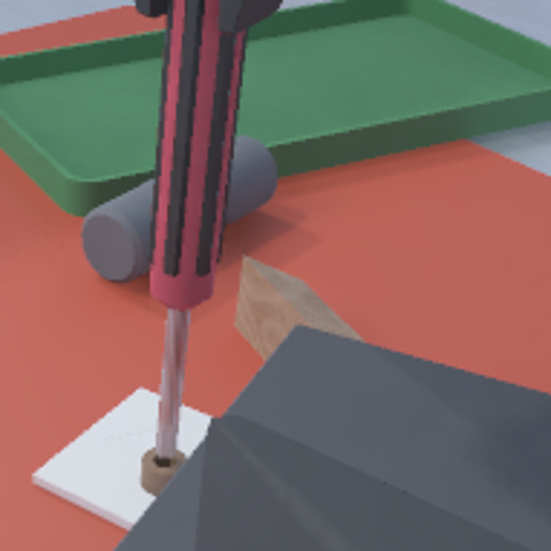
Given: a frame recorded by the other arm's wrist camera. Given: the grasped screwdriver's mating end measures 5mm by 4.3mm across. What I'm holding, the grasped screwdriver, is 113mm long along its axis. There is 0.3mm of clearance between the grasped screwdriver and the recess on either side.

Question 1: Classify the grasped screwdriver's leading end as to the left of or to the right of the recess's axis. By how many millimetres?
0 mm
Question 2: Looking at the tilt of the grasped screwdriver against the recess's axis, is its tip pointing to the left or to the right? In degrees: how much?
0°
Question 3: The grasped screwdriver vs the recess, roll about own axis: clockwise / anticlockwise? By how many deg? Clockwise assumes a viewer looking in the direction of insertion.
Unclear from this view: somewhere between 39° clockwise and 13° anticlockwise. A closer look or another angle would help.
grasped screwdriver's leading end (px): [165, 453]
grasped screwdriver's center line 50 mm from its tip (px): [183, 264]
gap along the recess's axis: 2 mm
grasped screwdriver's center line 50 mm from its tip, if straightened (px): [183, 264]
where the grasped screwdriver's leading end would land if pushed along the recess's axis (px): [164, 460]
